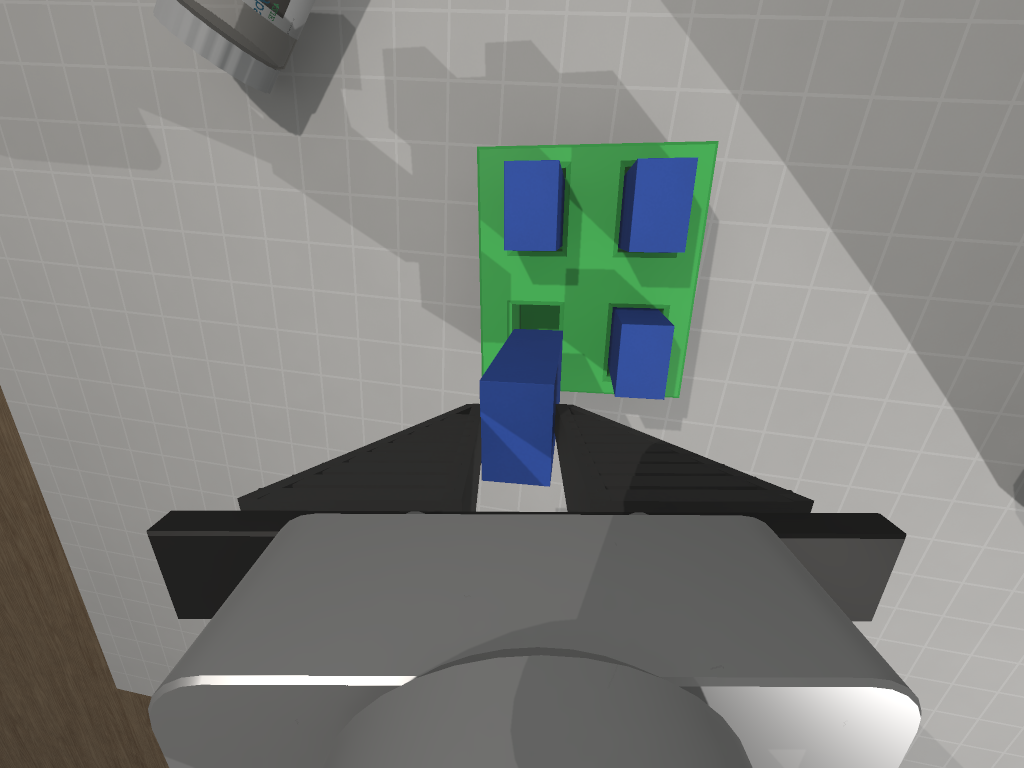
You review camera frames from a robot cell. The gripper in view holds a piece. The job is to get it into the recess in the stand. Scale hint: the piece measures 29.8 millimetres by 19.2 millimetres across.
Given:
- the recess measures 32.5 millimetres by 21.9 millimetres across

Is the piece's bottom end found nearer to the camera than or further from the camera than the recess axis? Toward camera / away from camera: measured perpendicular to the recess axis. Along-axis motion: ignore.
Further
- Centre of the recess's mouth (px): [534, 340]
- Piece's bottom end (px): [537, 366]
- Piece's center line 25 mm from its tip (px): [530, 387]
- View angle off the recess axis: 15 degrees
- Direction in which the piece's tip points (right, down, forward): [0.15, -0.34, 0.93]
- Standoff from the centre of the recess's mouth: 28.4 mm
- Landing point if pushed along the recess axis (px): [543, 347]
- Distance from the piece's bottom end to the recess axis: 5.2 mm
